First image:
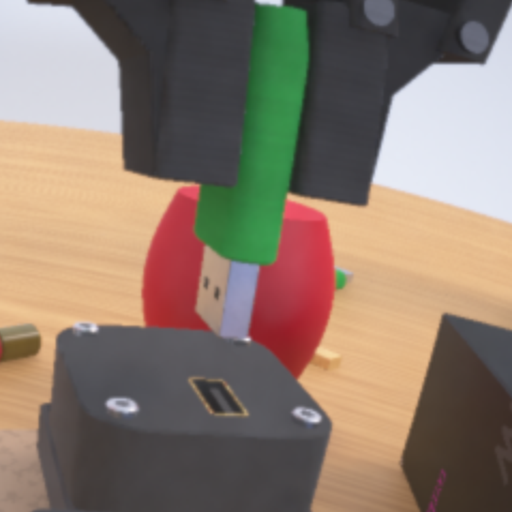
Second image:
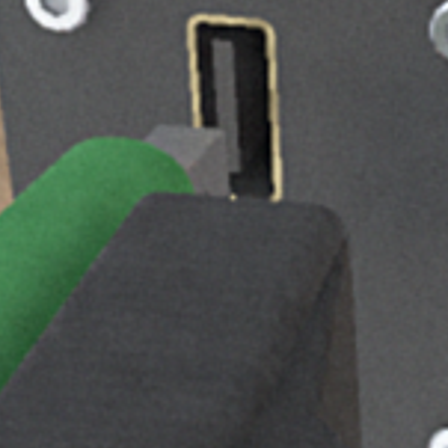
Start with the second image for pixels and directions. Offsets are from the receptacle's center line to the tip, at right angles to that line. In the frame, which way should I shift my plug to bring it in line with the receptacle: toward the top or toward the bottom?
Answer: top
